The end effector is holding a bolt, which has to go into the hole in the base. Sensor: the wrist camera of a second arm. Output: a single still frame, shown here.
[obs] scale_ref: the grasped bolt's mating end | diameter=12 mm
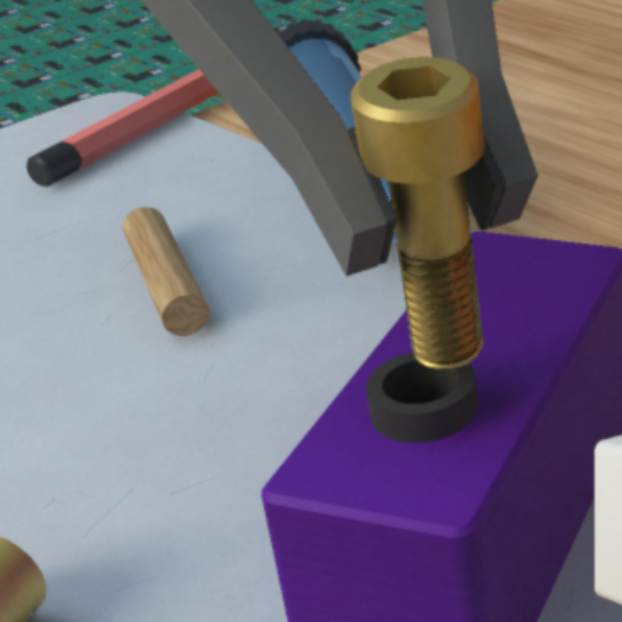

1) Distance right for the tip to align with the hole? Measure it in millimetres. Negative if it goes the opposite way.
-5

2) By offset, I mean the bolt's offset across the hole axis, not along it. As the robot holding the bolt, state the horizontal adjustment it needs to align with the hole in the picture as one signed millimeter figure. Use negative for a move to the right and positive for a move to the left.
+5 mm

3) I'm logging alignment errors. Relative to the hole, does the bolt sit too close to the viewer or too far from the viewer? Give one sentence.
It sits too far from the viewer.

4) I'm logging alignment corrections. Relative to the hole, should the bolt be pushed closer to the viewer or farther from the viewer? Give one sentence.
It should be pushed closer to the viewer.

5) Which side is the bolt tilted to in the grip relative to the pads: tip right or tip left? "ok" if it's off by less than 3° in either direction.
ok

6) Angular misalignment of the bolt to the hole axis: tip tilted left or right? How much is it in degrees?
1° right

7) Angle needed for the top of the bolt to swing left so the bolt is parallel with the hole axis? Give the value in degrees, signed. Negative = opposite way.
-1

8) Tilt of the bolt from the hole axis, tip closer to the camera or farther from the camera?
Farther

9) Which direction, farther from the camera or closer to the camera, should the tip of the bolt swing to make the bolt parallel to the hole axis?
Closer

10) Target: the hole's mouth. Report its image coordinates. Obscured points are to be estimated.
x=420, y=381

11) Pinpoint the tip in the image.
x=448, y=347

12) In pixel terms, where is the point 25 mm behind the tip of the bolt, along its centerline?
x=432, y=225

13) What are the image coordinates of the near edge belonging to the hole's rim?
x=423, y=403

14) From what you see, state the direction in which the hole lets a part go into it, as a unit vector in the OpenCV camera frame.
[0.04, 0.88, 0.47]

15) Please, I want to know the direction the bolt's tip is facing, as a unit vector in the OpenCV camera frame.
[0.03, 0.83, 0.56]

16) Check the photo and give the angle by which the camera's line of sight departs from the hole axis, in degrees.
55

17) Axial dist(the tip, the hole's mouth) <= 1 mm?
No

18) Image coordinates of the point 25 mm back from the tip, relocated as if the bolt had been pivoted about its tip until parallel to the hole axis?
x=433, y=216

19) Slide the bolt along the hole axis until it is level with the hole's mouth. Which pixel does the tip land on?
x=450, y=370

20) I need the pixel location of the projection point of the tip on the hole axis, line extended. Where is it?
x=417, y=358
